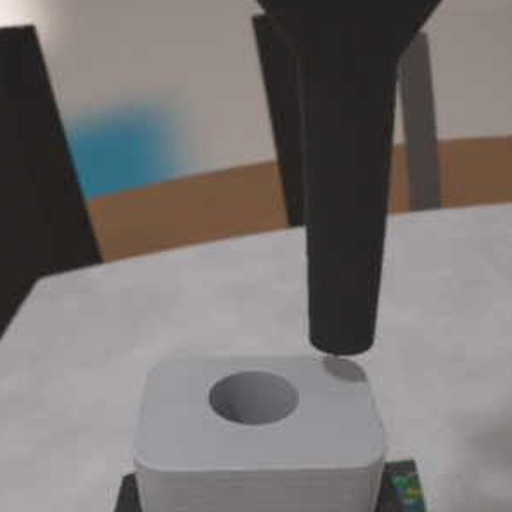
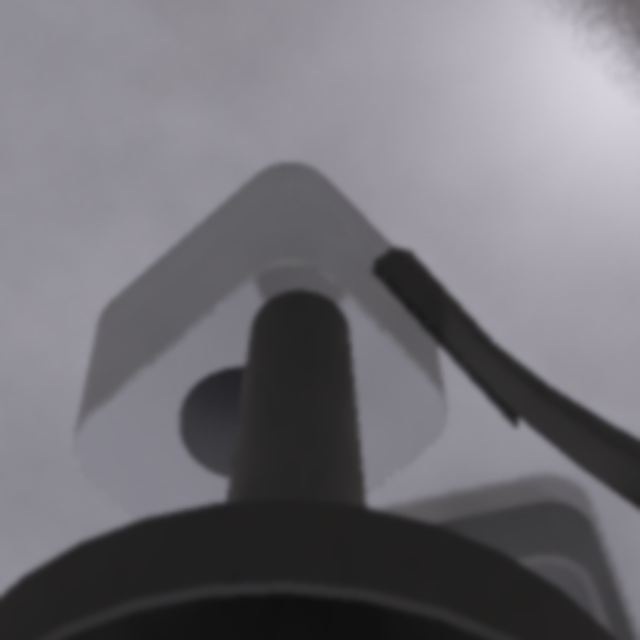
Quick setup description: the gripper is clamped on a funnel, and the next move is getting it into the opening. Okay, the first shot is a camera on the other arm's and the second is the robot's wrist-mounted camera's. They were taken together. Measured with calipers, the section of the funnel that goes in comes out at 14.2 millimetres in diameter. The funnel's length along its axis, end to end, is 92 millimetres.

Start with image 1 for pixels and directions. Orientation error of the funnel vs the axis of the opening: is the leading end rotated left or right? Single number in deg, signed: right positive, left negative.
2.2

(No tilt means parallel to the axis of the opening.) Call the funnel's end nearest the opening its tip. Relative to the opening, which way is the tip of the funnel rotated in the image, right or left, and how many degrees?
Right, 2.2 degrees

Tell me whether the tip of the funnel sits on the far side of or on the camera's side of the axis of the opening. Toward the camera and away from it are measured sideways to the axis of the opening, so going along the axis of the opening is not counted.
Far side

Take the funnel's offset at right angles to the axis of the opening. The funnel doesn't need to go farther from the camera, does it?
No, it doesn't.

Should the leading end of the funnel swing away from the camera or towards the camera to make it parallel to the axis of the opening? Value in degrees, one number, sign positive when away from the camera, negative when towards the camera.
-1.0

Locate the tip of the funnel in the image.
(341, 338)

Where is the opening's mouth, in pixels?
(253, 396)

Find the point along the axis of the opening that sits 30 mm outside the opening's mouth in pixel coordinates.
(254, 227)

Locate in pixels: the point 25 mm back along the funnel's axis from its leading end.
(346, 199)

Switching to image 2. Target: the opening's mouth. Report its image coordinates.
(242, 423)

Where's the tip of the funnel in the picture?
(300, 334)

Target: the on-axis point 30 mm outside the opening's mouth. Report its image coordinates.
(237, 555)

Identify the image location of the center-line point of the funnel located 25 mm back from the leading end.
(297, 446)

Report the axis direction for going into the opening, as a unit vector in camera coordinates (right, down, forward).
[0.08, -0.40, 0.91]

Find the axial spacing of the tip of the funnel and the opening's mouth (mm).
7.4

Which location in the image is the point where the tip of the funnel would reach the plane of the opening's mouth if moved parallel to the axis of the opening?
(299, 308)

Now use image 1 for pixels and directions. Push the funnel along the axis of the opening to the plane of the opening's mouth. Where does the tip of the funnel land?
(338, 373)
